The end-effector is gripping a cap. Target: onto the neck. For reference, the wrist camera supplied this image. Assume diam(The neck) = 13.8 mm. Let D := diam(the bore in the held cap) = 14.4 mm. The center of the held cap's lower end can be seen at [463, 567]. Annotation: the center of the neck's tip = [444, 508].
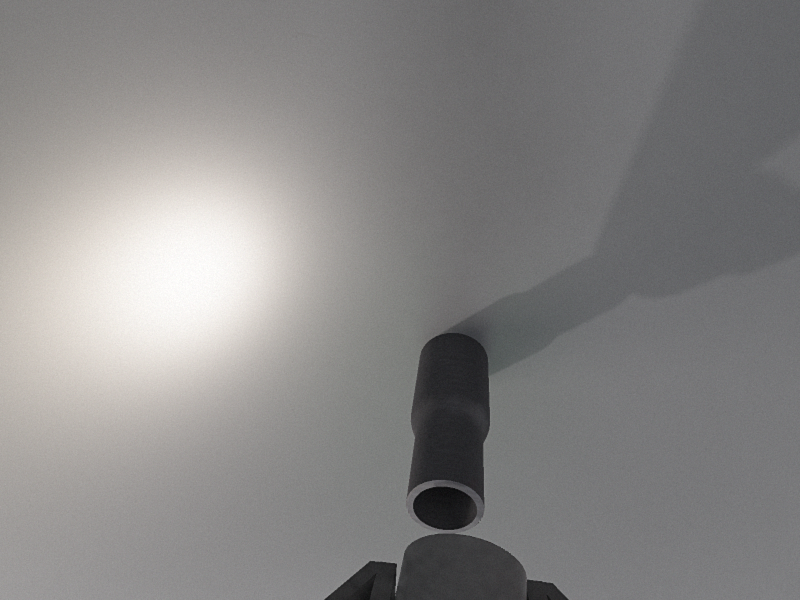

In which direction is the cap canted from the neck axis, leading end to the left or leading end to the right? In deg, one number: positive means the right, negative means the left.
+5
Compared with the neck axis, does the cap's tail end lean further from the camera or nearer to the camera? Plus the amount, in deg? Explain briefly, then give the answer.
If it were straight, the cap would be seen about 56° from end-on
It's seen about 63° from end-on
Its tail end leans 63 - 56 = 7° further from the camera, so its leading end points nearer to the camera
Final answer: Further, 7°
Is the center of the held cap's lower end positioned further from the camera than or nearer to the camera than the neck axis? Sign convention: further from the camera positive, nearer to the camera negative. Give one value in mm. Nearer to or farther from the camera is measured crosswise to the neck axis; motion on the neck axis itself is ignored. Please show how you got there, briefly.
Leading end at [463, 567], neck at [444, 508]
Gap along the axis ≈ 11.4 mm
Pushed straight on, it lands at [465, 506]
Its miss has a component of 3.7 px nearer to the camera
Scale that way ≈ 3.89 px/mm
Offset = 3.7 / 3.89 = 1.0 mm
Final answer: -1.0
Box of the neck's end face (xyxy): [405, 481, 484, 534]
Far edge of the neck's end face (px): [444, 534]
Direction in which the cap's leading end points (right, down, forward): [0.21, -0.59, 0.78]
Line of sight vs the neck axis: 51°
